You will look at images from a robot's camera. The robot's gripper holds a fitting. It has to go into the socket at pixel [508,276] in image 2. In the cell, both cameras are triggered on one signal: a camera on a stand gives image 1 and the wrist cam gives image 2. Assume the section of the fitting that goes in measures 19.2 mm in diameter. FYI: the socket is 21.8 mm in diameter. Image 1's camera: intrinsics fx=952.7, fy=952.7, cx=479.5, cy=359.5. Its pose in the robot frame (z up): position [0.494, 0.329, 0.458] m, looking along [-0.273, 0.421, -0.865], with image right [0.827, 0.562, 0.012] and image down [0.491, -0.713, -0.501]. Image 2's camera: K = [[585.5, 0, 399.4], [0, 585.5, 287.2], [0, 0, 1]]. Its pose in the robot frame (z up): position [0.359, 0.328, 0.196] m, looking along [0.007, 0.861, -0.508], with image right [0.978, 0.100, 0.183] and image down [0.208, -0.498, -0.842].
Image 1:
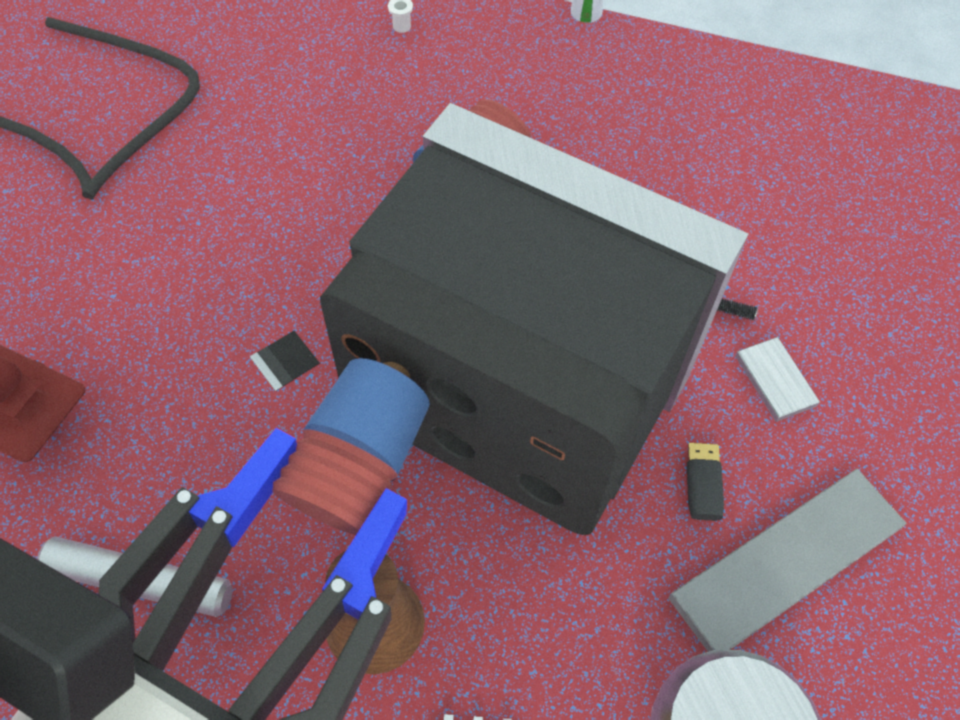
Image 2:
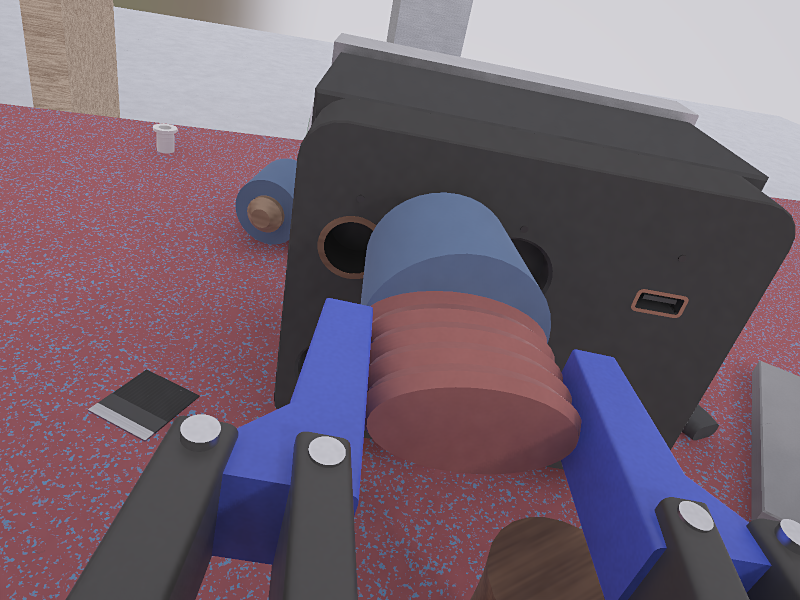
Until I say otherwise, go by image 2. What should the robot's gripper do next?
Swing the fitting's back end 4 degrees left and 4 degrees closer to the camera, pivoting on its leading end. Shift the fitting 18.2 mm right and 15.5 mm farther from the camera. Then guide it straight in.
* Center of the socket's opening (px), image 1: (451, 397)
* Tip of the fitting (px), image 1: (397, 369)
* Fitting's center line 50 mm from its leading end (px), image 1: (336, 477)
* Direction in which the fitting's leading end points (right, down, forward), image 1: [0.42, -0.80, 0.43]
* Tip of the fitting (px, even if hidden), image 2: (433, 242)
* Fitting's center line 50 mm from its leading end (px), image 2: (461, 372)
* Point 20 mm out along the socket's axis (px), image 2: (519, 317)
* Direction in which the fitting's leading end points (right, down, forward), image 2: [-0.06, -0.55, 0.83]
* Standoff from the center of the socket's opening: 3.4 mm
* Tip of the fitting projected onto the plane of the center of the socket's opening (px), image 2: (433, 237)
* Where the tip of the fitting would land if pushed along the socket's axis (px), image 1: (402, 363)
